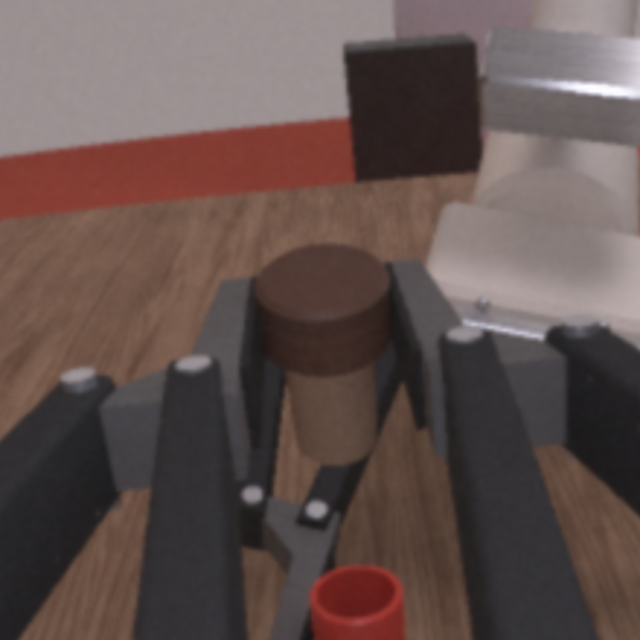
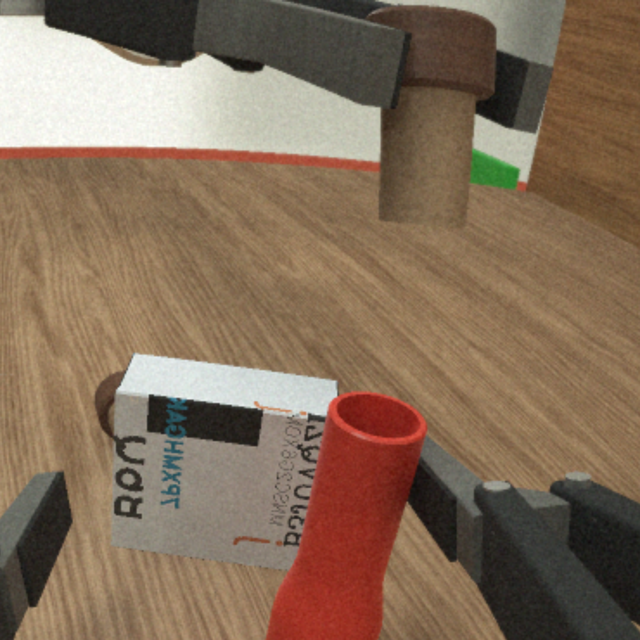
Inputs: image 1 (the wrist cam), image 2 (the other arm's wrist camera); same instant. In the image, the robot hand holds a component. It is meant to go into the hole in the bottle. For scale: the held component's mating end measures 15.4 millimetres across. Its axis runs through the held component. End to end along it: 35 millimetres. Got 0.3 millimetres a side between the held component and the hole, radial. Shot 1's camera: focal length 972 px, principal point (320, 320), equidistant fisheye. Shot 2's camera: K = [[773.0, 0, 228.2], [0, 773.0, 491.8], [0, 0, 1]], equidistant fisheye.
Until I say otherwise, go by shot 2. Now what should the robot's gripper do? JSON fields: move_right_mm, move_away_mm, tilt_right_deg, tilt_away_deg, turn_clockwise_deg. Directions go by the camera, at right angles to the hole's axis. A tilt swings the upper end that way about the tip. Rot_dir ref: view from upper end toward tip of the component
{"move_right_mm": -0.1, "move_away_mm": -0.8, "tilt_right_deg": 8, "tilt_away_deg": -10, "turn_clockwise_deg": 0}
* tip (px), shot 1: (336, 437)
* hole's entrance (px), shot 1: (355, 592)
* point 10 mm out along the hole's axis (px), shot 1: (351, 553)
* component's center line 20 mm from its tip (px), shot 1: (328, 349)
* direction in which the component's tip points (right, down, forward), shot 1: [0.08, 0.81, 0.59]
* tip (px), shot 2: (422, 223)
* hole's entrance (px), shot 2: (378, 415)
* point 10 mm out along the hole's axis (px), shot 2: (389, 367)
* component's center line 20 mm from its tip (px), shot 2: (428, 104)
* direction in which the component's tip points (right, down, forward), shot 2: [-0.02, 0.92, 0.40]
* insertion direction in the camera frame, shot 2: [-0.11, 0.81, 0.58]
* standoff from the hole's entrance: 36.7 mm
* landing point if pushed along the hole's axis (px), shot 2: (379, 413)
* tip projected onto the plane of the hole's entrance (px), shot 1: (353, 594)
